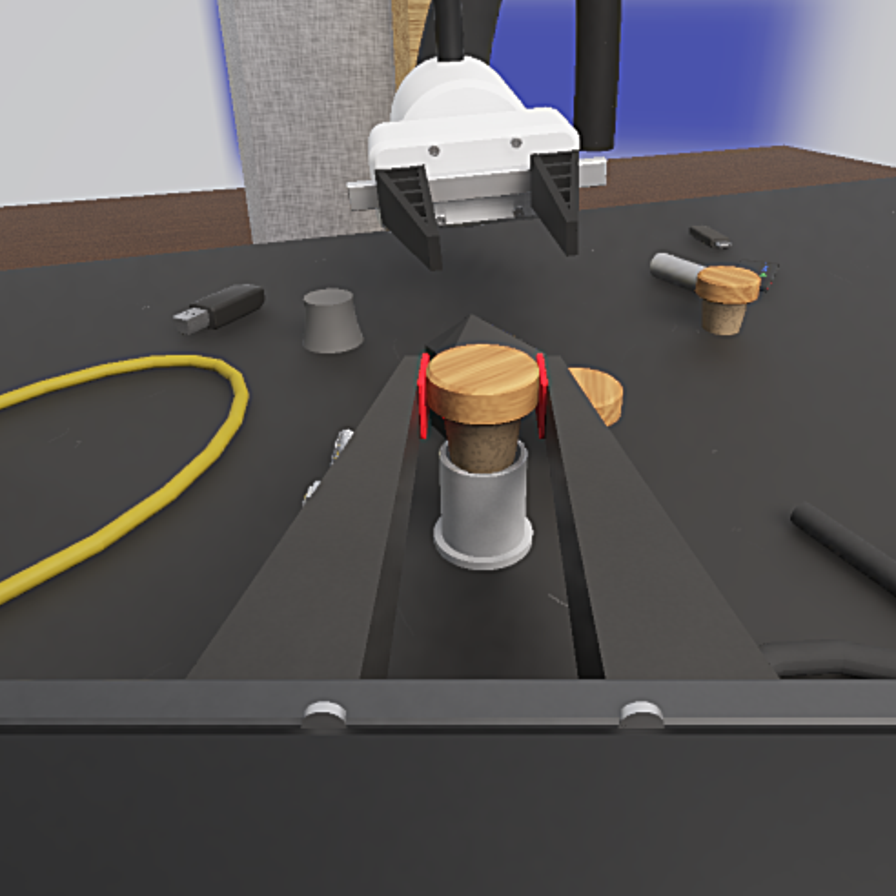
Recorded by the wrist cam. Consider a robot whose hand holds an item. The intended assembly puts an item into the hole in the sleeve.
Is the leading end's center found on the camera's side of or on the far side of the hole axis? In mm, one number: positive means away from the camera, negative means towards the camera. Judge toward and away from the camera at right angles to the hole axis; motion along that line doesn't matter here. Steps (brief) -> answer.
Leading end at [482, 456], hole at [483, 451]
Gap along the axis ≈ 0.1 mm
Pushed straight in, it lands at [482, 456]
Its miss has a component of 5.7 px towards the camera
Scale that way ≈ 2.16 px/mm
Offset = 5.7 / 2.16 = 2.6 mm
=> -2.6
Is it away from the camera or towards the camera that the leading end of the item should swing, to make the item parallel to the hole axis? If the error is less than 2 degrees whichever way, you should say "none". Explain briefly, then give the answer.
If it were straight, the item would be seen about 58° from end-on
It's seen about 58° from end-on
Its tail end leans 58 - 58 = 0°
=> none
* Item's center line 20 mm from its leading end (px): [482, 382]
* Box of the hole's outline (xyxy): [445, 431, 521, 471]
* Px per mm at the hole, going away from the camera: 2.1
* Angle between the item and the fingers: 90 degrees
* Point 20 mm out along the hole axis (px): [483, 378]
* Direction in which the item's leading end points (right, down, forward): [0.00, 0.89, 0.46]
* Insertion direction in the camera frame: [0.00, 0.89, 0.46]
